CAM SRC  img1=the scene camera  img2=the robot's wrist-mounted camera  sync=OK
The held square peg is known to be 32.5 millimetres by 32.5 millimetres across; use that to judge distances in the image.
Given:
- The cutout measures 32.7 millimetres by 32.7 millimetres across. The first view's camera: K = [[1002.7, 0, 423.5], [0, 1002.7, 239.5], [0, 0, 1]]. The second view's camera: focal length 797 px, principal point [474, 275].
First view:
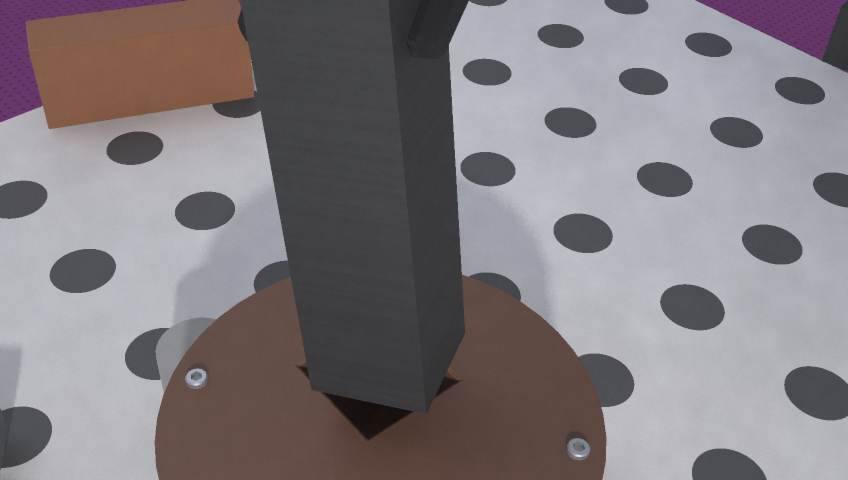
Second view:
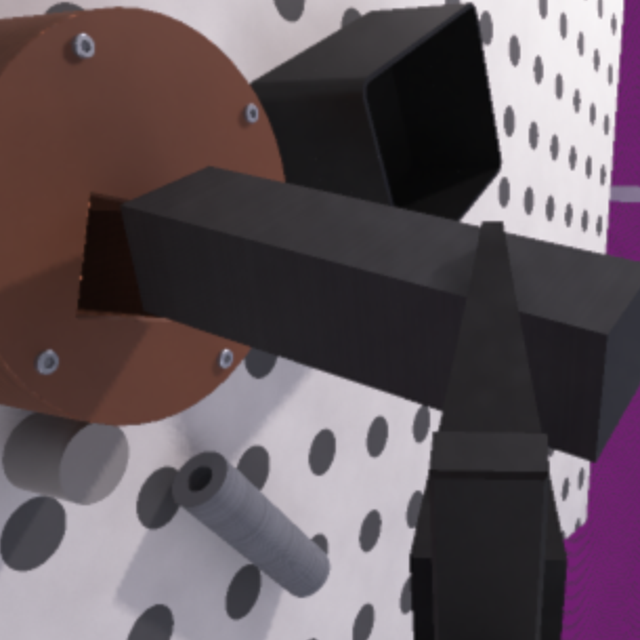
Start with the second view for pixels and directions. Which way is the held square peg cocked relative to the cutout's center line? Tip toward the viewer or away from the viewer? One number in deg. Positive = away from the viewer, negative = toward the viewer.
0
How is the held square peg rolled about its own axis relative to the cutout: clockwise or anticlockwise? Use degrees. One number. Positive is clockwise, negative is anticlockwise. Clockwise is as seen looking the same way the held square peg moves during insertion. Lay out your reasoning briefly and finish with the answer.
Across its tip, its midline runs from [167, 184] to [187, 286]
Matched to the cutout, that would run from [190, 181] to [164, 291]
So it's rolled about 30° anticlockwise
Answer: -30
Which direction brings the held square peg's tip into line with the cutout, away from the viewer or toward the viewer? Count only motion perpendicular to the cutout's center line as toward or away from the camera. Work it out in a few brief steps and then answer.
The second view: tip at [177, 236], cutout at [133, 260]
The first view: tip at [390, 360], cutout at [378, 371]
Let g be the gap along the axis, d the offset away from the second view's camera, and s the offset downward in the second view
s ≈ -7.8 mm
In the second view it looks 11.1 mm out along the axis: 0.68 g + 0.74 d + 0.02 s = 11.1
In the first view it looks 3.0 mm out along the axis: 0.65 g - 0.51 d + 0.56 s = 3.0
Solving: g = 13.5 mm, d = 2.8 mm
Answer: toward
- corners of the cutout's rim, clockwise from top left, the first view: [298, 364], [387, 313], [458, 379], [368, 437]
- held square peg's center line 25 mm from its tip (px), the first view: [381, 288]
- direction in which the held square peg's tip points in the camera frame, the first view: [0.07, 0.81, 0.58]
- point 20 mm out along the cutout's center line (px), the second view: [185, 264]
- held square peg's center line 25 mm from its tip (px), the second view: [243, 255]
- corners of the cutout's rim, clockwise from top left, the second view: [92, 195], [180, 213], [169, 318], [78, 314]
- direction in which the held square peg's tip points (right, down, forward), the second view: [-0.89, -0.22, 0.41]
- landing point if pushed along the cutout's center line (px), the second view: [142, 234]
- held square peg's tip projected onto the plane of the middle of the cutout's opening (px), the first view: [389, 392]
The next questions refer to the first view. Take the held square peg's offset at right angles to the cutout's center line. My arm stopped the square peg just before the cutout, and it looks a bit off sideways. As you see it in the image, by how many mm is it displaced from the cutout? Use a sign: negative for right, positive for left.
-3.3 mm
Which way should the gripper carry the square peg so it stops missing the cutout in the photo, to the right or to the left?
It should carry it to the left.
